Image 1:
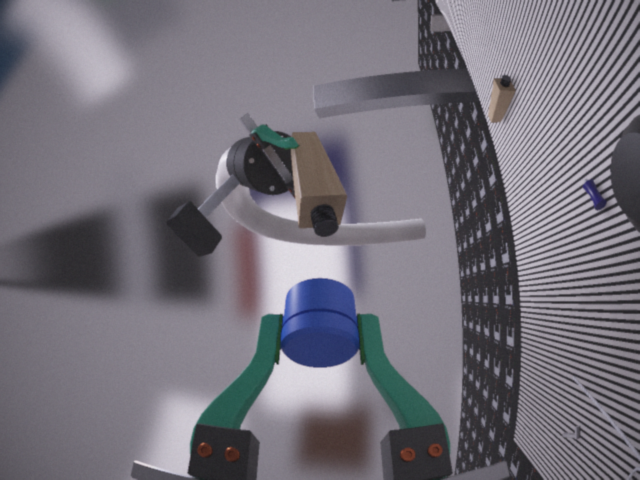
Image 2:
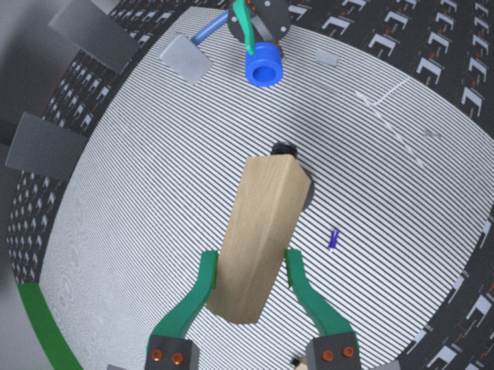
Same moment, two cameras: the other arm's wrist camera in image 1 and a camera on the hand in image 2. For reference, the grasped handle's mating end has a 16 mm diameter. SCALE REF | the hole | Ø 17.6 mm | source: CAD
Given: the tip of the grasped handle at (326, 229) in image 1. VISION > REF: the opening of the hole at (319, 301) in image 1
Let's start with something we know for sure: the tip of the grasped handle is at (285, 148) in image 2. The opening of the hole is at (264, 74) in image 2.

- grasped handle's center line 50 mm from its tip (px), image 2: (260, 229)
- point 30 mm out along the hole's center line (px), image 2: (265, 104)
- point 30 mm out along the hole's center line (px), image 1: (319, 254)
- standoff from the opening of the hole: 64.9 mm
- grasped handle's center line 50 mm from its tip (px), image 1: (312, 177)
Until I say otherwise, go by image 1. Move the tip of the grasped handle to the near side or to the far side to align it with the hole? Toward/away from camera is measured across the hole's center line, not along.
near side
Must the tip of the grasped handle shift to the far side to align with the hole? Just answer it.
no
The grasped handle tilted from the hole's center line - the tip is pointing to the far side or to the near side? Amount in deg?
far side, 15°
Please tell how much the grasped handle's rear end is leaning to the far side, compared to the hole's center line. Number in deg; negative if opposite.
-15
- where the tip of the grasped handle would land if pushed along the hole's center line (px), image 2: (278, 73)
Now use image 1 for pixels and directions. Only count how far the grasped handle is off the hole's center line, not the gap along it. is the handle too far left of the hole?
no
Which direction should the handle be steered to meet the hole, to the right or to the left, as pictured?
It should be steered to the left.
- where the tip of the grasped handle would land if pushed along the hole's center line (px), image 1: (329, 315)
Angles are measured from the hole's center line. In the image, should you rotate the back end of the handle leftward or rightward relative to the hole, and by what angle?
Rightward, 10°
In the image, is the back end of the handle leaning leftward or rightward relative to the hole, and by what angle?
Leftward, 10°
